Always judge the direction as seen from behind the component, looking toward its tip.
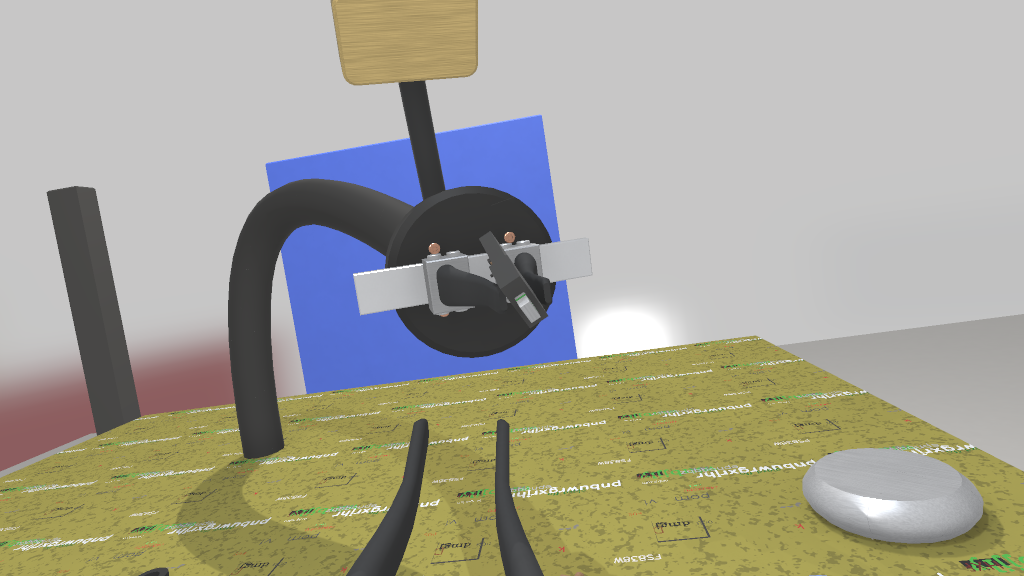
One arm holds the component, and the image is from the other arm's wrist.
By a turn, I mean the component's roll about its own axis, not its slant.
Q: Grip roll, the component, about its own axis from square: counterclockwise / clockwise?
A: clockwise

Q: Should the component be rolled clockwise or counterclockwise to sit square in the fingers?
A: counterclockwise
